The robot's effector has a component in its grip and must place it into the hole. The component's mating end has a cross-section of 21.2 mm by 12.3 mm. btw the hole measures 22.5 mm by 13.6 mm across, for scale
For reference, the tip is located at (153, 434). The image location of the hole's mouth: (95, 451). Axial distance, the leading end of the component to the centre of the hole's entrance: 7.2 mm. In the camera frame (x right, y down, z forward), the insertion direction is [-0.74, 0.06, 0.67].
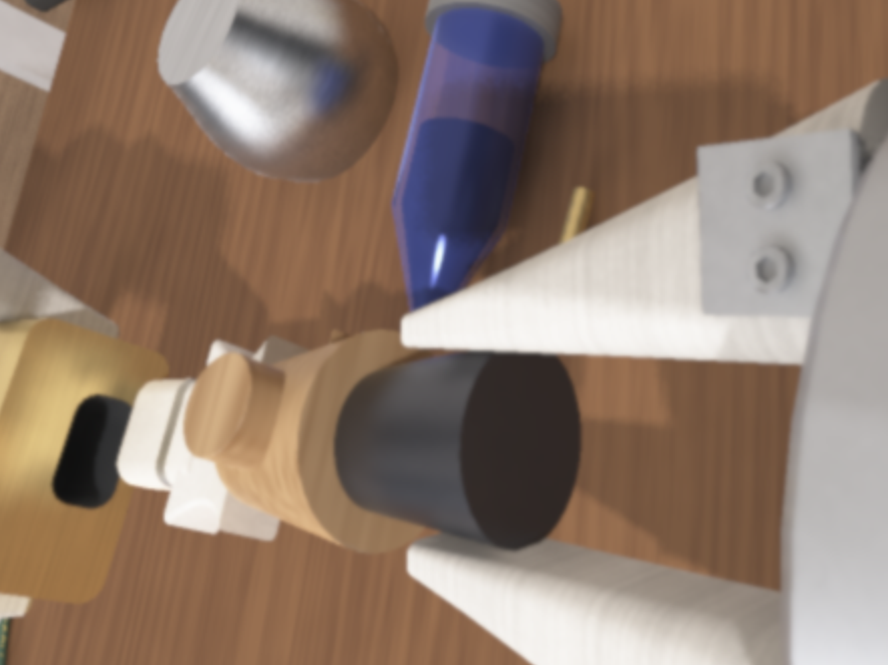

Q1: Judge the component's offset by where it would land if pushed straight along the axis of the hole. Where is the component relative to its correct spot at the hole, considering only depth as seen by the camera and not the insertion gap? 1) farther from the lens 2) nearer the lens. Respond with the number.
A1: 1

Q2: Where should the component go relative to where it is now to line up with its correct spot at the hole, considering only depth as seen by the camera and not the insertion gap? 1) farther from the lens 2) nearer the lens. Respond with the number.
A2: 2

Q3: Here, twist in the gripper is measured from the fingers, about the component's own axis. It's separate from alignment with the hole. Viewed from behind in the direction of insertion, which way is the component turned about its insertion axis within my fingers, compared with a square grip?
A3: Clockwise

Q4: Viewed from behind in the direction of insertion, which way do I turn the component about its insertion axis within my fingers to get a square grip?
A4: Anticlockwise

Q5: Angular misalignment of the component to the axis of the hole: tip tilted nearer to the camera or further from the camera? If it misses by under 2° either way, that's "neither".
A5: neither

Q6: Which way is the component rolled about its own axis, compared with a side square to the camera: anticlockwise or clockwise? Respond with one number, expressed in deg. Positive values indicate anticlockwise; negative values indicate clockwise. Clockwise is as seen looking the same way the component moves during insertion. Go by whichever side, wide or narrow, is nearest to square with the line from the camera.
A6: -13

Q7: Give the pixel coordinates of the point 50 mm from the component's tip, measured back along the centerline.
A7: (304, 437)

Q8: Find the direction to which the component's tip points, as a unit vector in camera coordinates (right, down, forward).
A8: [-0.76, 0.10, 0.65]

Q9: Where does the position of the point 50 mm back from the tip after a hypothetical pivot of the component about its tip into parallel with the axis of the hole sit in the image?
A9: (298, 450)

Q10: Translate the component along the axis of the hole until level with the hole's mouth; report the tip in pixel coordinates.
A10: (136, 432)
